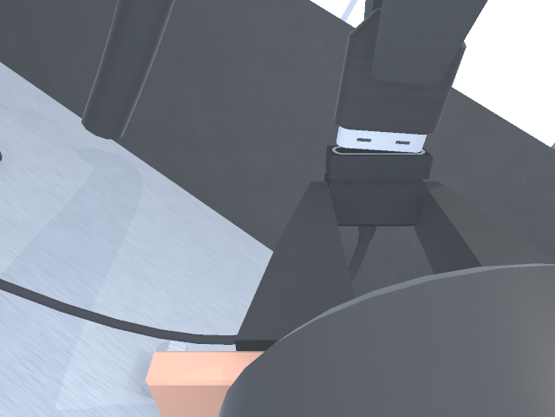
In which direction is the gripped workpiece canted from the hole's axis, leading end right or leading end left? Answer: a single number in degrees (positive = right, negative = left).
-6
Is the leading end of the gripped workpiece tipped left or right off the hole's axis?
left
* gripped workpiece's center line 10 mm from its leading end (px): (387, 113)
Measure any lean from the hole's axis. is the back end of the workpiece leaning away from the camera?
no
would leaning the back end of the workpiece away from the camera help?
yes
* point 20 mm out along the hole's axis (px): (388, 77)
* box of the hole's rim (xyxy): [334, 147, 424, 153]
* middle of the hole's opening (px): (378, 150)
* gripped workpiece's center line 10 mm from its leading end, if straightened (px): (383, 111)
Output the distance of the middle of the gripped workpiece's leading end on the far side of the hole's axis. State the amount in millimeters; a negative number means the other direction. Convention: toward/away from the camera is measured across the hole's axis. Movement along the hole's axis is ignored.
0.0
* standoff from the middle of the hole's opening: 1.2 mm
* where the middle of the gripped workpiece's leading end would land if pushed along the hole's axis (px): (378, 150)
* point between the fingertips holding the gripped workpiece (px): (395, 73)
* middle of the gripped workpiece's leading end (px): (378, 146)
